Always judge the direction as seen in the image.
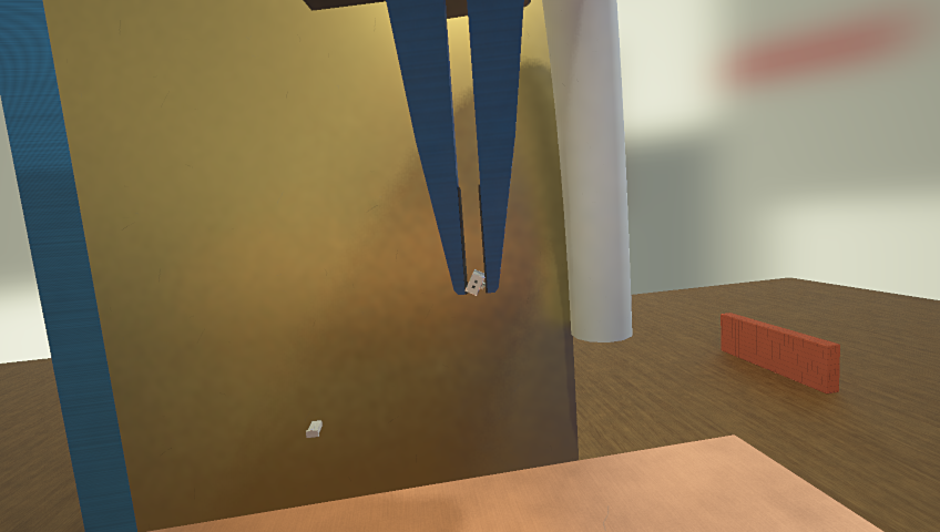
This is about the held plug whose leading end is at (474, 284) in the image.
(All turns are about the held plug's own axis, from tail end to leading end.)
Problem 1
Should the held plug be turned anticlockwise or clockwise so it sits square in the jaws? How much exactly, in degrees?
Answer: 28.1° anticlockwise
